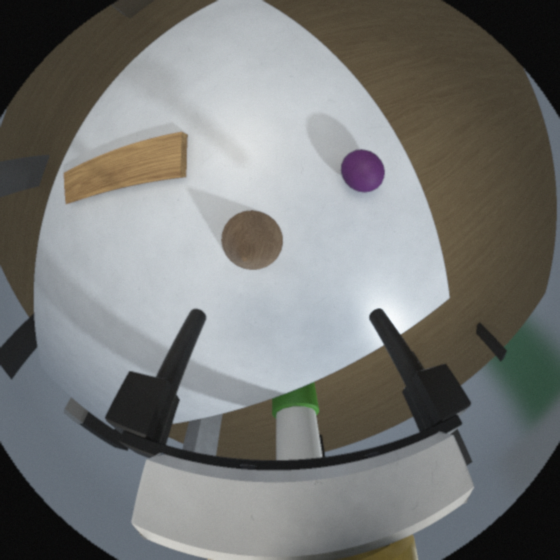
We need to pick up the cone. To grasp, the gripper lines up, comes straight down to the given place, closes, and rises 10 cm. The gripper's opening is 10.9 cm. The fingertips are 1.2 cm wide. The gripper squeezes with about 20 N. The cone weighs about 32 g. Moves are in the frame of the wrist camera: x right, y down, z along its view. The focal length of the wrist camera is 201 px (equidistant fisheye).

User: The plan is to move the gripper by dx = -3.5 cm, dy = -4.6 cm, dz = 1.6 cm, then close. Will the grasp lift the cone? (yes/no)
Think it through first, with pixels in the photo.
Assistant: Open fingertips: (173, 250) and (315, 249)
Their height above the table: 5.3 cm
Way in: clear.
Between the pads: nothing. They close 0.5 cm short of it.
Answer: no

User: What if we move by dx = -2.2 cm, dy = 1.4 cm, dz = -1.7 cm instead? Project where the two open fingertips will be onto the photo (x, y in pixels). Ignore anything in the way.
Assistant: (167, 338) and (344, 343)

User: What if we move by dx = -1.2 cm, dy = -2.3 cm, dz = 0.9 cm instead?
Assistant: (195, 280) and (349, 280)
